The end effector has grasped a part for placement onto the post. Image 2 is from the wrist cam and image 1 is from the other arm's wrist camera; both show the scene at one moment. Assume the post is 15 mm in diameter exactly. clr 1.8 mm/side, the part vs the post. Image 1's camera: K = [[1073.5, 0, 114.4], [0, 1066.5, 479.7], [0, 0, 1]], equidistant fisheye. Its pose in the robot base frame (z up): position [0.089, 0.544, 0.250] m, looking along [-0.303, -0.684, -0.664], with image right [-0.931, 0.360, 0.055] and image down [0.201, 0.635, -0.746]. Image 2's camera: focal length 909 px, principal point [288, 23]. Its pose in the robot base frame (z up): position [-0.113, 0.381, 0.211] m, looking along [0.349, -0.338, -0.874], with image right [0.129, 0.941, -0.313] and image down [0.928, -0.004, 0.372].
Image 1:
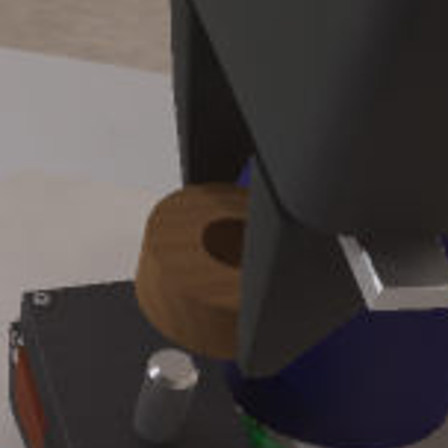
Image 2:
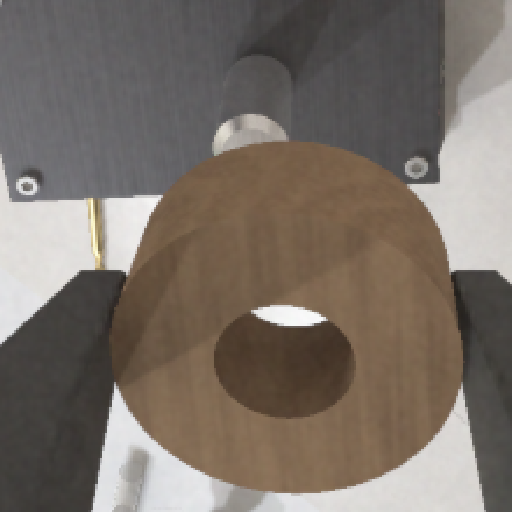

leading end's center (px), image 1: [223, 293]
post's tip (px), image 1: [174, 364]
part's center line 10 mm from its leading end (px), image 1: [231, 266]
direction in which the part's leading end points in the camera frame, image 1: [-0.13, 0.56, 0.82]
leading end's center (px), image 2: [292, 276]
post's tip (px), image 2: [250, 153]
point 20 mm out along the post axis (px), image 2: [243, 212]
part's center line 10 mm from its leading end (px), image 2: [288, 321]
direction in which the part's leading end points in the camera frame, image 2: [0.06, -0.37, 0.93]
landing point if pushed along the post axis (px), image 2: [296, 140]
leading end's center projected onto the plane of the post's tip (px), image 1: [192, 387]

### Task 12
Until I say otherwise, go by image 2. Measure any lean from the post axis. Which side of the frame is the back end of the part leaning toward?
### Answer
Left

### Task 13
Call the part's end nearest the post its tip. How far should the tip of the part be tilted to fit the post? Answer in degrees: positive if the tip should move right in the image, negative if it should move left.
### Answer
-2°

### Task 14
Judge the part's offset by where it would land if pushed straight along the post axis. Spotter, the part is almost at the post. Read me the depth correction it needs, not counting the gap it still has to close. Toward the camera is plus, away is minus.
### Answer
-3.7 mm

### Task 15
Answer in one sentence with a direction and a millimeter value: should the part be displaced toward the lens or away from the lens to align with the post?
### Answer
It should be displaced 3.7 mm away from the lens.

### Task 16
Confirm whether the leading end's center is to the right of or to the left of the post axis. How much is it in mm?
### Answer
8.5 mm right

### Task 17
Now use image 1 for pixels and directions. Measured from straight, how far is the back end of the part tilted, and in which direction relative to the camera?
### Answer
2°, away from the camera

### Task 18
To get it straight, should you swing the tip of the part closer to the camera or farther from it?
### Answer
farther
